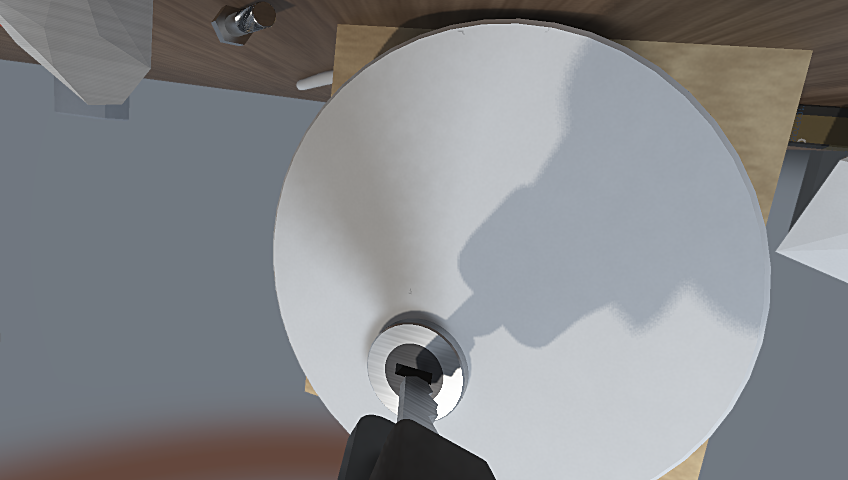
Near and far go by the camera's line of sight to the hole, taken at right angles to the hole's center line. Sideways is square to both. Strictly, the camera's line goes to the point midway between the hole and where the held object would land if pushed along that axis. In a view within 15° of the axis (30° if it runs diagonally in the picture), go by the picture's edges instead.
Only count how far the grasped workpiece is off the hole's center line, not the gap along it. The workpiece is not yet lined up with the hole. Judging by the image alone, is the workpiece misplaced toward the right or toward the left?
Toward the right
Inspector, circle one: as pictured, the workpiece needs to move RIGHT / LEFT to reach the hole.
Left
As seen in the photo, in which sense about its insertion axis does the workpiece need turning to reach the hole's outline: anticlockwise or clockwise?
anticlockwise
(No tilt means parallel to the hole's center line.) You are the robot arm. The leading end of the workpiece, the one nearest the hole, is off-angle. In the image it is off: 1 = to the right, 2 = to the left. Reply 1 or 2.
2
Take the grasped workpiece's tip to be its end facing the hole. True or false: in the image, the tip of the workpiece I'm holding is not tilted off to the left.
False
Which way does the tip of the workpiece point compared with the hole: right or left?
Left
